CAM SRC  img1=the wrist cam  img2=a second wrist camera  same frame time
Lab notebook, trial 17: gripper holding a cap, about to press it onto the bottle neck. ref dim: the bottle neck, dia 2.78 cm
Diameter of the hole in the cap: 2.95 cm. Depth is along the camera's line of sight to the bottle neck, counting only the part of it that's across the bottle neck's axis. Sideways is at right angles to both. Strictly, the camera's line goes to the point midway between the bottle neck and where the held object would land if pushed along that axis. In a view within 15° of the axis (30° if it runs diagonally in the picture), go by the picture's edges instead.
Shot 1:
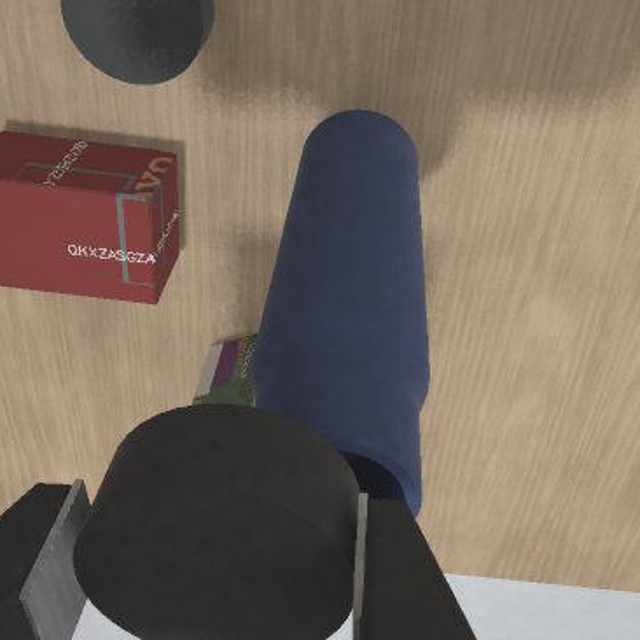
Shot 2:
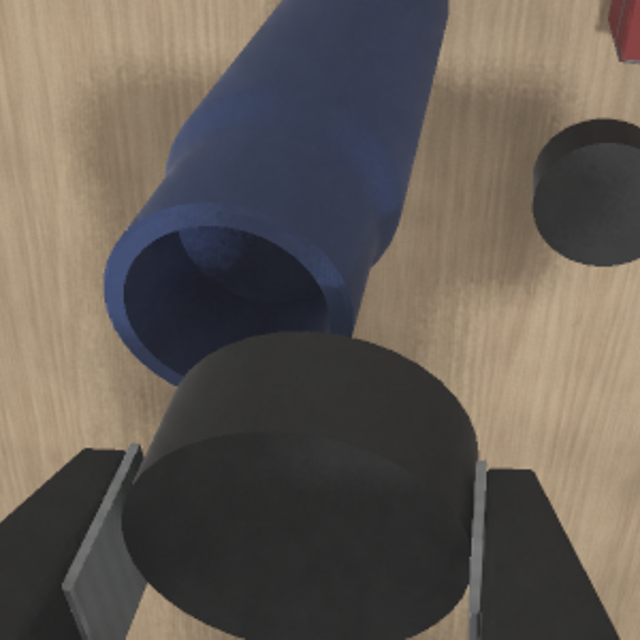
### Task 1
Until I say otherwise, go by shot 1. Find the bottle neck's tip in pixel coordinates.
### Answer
(329, 499)
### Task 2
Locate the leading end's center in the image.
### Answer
(235, 494)
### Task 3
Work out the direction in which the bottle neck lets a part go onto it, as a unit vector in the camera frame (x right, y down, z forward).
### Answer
[0.05, -0.54, 0.84]
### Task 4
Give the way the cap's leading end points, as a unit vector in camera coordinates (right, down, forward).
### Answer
[0.05, -0.50, 0.87]
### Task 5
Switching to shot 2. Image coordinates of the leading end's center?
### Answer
(323, 445)
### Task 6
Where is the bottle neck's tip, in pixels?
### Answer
(226, 313)
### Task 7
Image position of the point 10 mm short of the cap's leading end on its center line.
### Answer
(302, 530)
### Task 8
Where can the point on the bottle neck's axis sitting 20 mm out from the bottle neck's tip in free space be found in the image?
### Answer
(156, 459)
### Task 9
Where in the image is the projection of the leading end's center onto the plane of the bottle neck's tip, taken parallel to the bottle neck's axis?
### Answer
(337, 393)
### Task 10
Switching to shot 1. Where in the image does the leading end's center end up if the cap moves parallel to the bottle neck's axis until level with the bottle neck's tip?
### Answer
(246, 447)
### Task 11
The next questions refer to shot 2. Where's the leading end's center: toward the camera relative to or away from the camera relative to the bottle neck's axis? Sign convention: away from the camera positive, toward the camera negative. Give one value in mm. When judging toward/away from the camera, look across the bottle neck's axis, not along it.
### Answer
6.2
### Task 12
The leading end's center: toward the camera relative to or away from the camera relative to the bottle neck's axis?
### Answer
away
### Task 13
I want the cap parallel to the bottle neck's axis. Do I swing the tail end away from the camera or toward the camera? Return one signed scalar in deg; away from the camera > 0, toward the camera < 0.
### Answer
-3
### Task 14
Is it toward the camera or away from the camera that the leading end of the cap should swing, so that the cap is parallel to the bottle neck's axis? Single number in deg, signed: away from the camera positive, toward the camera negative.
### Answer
3
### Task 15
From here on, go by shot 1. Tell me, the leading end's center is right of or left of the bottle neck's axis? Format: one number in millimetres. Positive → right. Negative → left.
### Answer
-13.0
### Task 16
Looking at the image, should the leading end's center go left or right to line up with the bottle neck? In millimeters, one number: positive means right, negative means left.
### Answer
13.0
